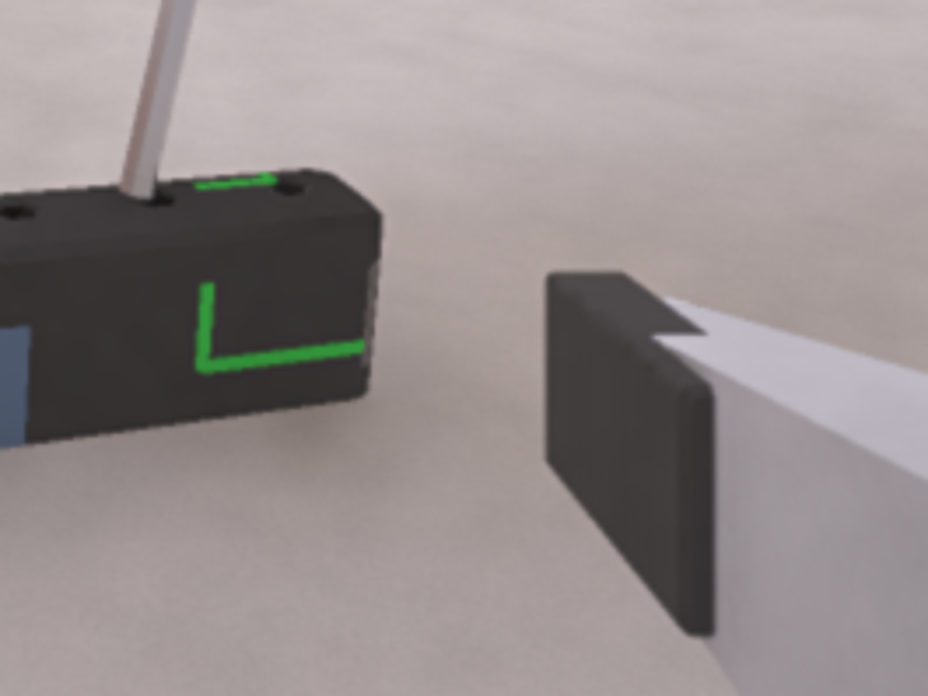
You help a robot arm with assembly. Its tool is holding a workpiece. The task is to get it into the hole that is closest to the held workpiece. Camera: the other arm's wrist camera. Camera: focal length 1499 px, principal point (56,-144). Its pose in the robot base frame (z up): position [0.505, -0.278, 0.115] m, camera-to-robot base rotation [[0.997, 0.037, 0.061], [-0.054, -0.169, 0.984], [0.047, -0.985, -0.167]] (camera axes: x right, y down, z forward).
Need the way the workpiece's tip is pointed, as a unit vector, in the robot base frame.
[-0.18, -0.15, -0.97]
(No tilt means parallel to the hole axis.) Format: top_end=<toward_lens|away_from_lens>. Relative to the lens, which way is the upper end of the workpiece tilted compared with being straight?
top_end=away_from_lens
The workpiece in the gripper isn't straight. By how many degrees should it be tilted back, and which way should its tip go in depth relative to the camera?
10°, tip away from the camera
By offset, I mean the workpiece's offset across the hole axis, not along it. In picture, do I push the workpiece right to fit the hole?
Yes
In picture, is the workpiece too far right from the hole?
No
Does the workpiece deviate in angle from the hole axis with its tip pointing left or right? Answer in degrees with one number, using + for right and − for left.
-9
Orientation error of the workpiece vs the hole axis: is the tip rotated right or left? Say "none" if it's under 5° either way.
Left
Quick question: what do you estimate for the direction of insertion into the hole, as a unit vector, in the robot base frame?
[0.00, 0.00, -1.00]
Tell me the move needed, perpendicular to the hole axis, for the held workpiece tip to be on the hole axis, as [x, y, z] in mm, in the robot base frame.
[3.2, 0.5, 0.0]
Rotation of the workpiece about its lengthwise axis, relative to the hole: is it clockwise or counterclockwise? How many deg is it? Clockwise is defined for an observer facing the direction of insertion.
Unclear from this view: probably between 20° clockwise and 23° counterclockwise. A closer look or another angle would help.
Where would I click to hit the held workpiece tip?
(135,194)
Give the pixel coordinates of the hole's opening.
(156,198)
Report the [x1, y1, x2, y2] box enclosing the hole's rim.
[137, 190, 174, 205]
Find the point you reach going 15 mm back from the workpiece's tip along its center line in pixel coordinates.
(157,96)
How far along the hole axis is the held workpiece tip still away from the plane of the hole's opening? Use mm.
0.6 mm
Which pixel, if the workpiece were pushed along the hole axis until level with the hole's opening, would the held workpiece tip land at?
(135,199)
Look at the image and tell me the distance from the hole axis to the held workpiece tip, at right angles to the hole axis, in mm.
3.2
